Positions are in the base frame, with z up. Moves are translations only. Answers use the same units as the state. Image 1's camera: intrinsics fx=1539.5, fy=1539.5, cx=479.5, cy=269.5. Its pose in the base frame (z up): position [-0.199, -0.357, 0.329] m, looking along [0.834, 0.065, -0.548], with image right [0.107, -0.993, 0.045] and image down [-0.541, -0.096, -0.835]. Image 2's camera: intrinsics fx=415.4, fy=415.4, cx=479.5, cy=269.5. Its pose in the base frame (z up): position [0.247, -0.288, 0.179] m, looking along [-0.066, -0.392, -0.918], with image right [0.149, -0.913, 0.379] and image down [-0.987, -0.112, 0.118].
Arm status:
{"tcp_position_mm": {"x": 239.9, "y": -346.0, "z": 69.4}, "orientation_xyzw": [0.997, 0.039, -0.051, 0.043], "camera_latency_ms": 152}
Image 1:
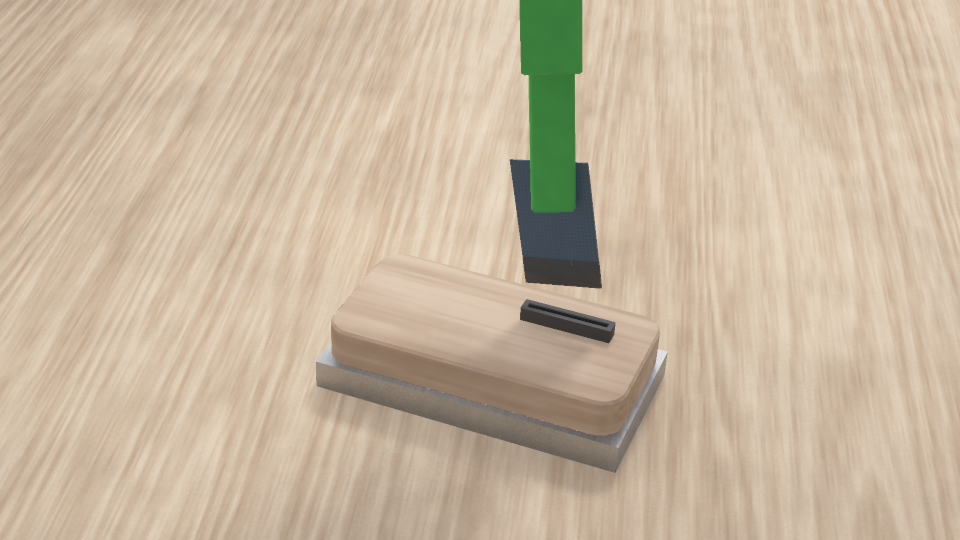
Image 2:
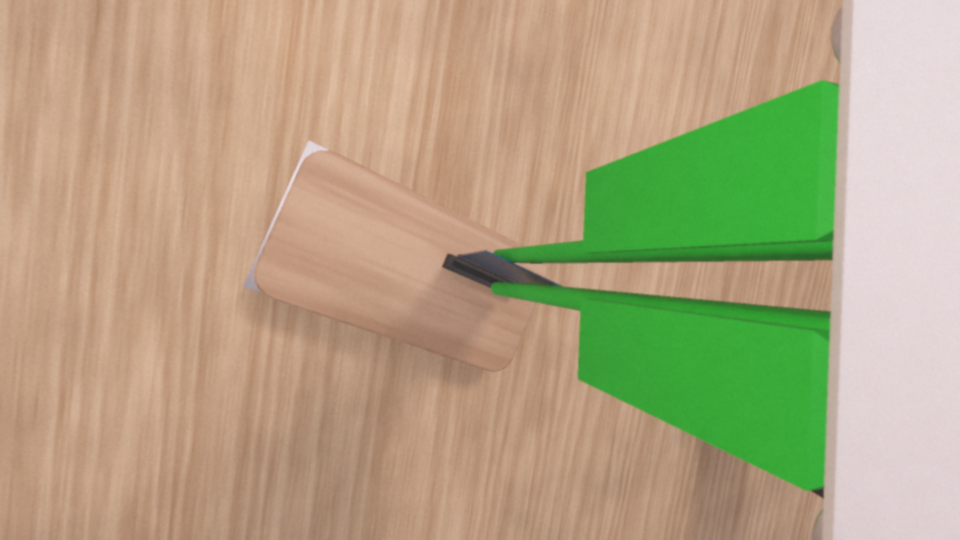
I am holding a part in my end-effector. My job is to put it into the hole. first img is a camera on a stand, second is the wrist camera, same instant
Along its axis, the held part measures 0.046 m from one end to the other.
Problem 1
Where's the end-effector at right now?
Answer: {"x": 239.9, "y": -346.0, "z": 69.4}
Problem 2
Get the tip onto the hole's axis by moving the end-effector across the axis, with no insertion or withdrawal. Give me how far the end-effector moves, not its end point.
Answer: {"x": -3.2, "y": -2.4, "z": 0.0}
